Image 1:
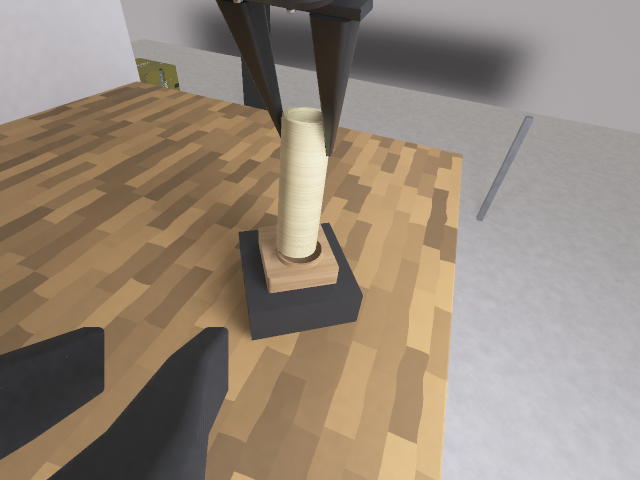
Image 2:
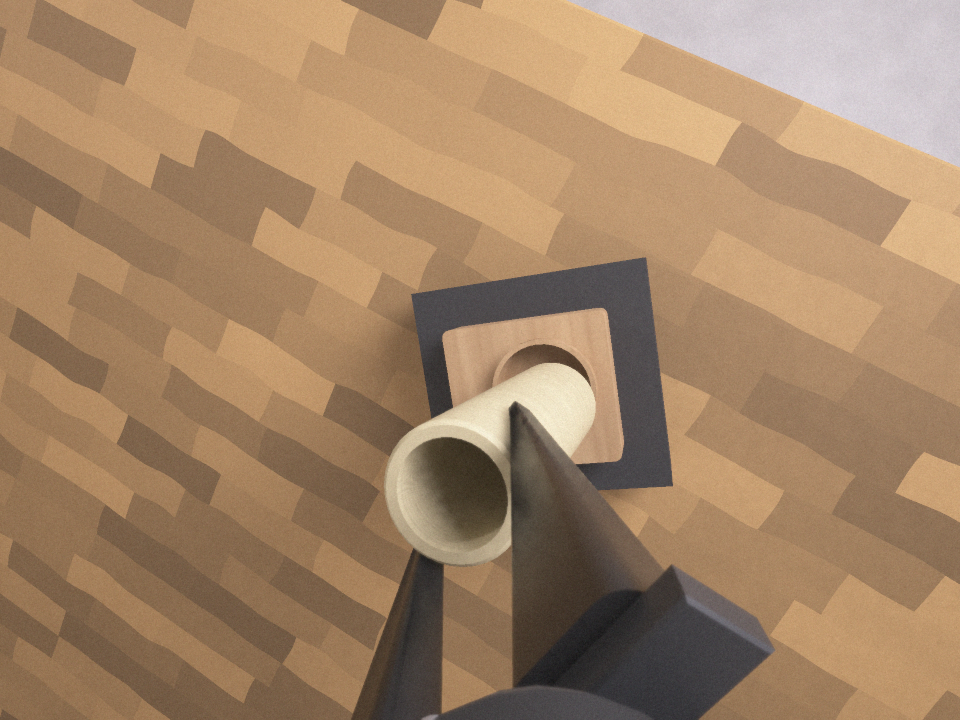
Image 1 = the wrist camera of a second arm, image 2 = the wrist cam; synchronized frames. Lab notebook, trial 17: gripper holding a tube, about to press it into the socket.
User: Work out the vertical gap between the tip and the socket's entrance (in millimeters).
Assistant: 9.2 mm
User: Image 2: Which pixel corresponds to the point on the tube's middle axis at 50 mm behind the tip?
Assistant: (524, 430)
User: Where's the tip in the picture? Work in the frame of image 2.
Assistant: (551, 405)
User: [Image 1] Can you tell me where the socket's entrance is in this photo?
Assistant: (300, 248)
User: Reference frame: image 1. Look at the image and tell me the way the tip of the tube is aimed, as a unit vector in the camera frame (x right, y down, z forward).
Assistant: [-0.11, 0.78, 0.61]
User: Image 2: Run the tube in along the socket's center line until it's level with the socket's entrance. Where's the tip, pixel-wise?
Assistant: (554, 401)
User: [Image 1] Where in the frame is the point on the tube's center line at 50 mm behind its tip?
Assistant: (300, 201)
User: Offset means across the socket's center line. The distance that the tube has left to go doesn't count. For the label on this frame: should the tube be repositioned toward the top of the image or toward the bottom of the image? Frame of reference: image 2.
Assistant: Top
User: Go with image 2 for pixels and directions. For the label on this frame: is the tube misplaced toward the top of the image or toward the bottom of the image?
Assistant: Bottom
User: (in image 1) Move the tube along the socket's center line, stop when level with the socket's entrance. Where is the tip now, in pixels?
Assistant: (296, 251)
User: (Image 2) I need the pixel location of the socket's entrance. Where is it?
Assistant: (543, 391)
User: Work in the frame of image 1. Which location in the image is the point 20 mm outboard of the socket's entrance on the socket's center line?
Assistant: (301, 232)
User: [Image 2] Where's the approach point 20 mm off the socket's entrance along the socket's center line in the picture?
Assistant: (535, 400)
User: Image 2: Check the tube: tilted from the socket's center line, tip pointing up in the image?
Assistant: no
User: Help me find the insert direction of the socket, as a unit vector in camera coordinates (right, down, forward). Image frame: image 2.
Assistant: [0.27, -0.15, 0.95]
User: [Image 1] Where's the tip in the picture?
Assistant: (296, 244)
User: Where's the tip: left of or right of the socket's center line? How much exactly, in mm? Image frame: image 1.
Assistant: left, 3.9 mm
